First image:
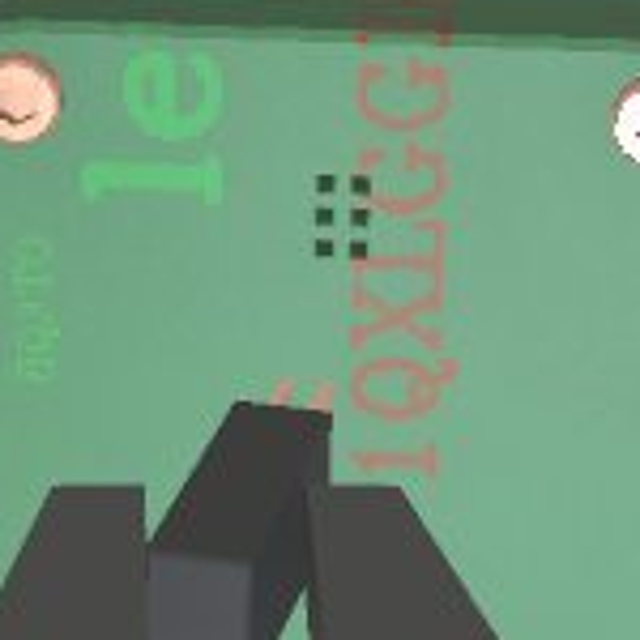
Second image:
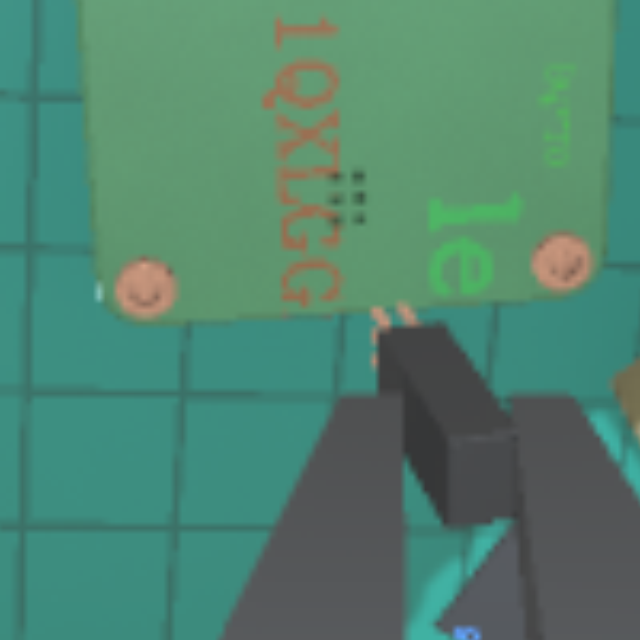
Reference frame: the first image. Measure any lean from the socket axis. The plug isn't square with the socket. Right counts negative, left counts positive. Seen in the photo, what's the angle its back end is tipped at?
8°

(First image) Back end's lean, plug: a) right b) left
b
